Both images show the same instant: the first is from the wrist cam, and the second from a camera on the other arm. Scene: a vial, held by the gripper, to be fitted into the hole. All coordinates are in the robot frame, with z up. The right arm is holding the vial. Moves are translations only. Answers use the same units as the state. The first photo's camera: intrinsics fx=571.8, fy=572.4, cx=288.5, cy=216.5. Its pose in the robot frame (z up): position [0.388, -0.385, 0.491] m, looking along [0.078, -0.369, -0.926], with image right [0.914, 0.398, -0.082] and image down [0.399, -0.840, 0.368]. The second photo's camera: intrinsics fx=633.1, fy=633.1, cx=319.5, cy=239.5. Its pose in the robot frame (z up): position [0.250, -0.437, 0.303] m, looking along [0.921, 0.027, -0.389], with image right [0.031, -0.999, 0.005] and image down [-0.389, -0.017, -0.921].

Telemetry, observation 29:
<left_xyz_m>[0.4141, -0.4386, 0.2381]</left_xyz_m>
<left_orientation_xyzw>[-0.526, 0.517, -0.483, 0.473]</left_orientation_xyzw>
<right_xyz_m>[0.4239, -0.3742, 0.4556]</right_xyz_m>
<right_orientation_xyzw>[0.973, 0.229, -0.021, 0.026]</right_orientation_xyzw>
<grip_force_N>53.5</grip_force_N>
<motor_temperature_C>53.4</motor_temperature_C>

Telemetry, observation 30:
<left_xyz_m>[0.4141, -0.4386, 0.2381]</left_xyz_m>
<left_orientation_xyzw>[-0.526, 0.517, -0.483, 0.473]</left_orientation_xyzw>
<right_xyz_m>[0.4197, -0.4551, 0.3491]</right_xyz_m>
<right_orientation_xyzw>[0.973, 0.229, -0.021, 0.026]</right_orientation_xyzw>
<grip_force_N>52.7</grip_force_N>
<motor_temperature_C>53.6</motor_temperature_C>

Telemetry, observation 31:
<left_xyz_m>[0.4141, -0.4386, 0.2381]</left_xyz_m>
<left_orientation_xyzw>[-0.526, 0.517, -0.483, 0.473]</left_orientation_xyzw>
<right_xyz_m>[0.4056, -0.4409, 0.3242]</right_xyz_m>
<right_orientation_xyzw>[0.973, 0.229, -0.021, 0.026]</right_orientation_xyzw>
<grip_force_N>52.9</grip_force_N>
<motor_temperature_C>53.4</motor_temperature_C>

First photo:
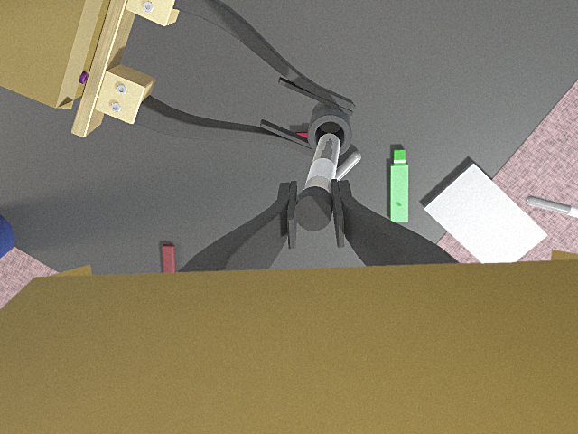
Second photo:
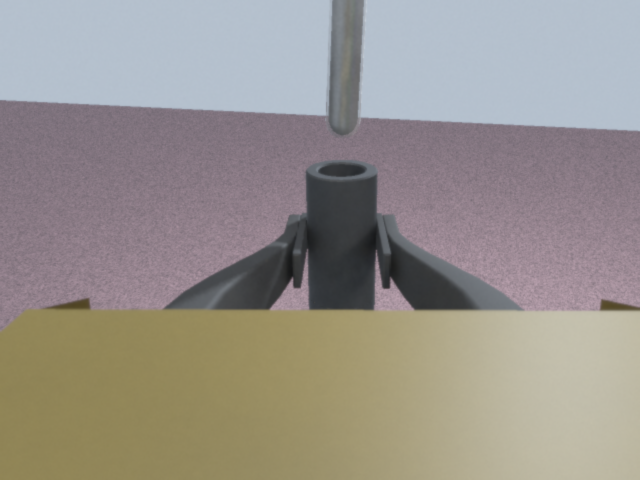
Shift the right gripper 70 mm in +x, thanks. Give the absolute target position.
[0.4756, -0.4409, 0.3242]

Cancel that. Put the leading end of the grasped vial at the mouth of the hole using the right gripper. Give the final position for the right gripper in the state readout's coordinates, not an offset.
[0.4054, -0.4409, 0.3159]
